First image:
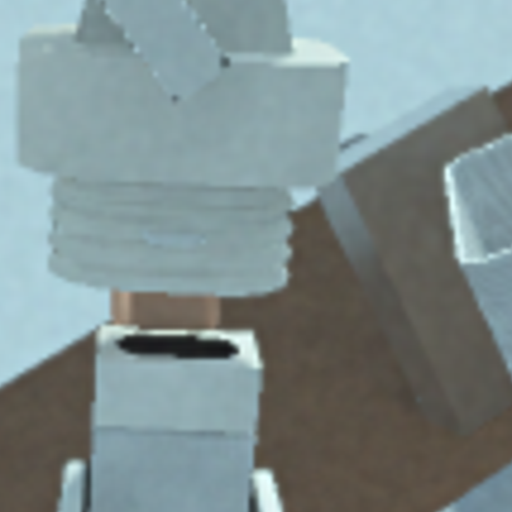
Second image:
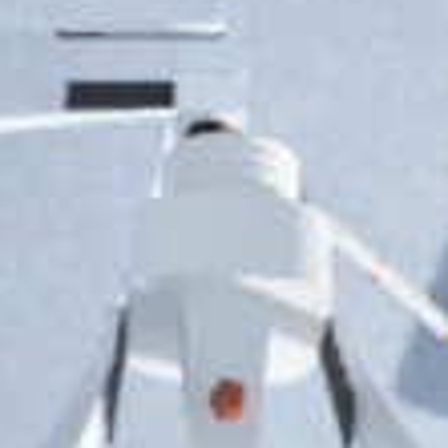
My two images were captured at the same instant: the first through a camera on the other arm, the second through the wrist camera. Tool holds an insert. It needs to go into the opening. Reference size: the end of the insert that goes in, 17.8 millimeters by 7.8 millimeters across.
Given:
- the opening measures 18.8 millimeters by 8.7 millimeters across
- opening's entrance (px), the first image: (177, 346)
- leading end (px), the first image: (164, 322)
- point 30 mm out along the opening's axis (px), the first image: (189, 163)
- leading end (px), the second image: (227, 150)
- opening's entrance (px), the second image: (207, 146)
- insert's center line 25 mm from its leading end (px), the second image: (225, 246)
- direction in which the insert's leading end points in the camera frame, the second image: [0.04, -0.82, 0.58]
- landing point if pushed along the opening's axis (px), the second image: (227, 141)
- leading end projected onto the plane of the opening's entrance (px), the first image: (163, 335)
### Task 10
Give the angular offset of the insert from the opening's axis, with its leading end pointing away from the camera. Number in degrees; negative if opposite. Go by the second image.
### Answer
0
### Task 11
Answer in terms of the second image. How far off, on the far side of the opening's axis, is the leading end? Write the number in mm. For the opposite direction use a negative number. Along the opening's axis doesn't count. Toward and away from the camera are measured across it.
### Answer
-2
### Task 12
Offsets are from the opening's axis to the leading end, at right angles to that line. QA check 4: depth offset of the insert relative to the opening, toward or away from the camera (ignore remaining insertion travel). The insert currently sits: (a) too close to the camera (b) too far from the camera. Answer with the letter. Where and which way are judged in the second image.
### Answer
a
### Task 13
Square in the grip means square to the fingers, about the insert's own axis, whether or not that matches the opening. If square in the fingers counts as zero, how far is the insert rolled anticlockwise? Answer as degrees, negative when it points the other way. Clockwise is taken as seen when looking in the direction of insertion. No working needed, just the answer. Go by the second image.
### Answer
0
